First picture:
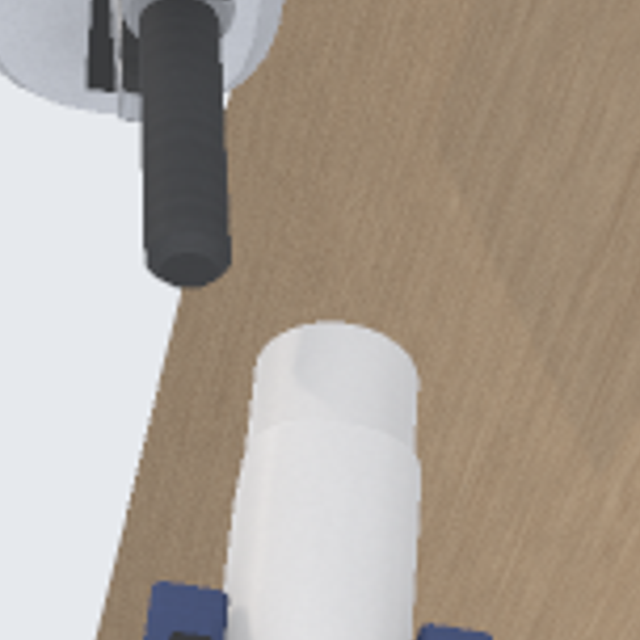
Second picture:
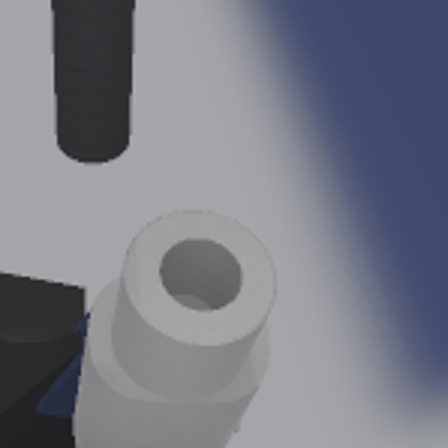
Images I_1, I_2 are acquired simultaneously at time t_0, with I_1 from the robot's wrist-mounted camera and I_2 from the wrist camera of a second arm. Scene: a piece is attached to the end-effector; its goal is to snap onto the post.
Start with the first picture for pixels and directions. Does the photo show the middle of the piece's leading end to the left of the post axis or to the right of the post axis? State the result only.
right
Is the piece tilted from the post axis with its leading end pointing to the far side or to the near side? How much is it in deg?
far side, 6°
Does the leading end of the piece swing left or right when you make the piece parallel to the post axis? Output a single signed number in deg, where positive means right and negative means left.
-8
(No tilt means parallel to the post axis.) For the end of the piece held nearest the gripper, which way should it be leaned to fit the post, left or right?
right
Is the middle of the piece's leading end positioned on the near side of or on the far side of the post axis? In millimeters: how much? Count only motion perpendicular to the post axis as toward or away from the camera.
far side, 13 mm
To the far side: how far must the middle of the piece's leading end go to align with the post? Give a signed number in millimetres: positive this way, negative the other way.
-13
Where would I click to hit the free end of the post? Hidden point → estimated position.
(188, 271)
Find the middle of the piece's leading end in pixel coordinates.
(337, 376)
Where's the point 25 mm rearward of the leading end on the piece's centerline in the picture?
(317, 591)
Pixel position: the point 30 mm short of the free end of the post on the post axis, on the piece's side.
(199, 563)
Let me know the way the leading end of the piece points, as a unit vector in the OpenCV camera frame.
[0.06, -0.87, 0.49]
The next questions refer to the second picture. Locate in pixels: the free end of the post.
(93, 147)
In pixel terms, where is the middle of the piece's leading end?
(201, 273)
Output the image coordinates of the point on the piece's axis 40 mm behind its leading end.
(150, 421)
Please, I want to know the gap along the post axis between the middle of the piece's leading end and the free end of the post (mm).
3 mm
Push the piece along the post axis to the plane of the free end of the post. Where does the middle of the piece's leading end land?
(203, 256)
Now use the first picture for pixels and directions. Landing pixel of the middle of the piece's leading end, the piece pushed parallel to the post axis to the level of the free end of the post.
(335, 352)
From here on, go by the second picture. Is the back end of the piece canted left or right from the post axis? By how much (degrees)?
left, 5°
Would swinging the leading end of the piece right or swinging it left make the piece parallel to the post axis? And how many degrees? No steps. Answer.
left, 5°
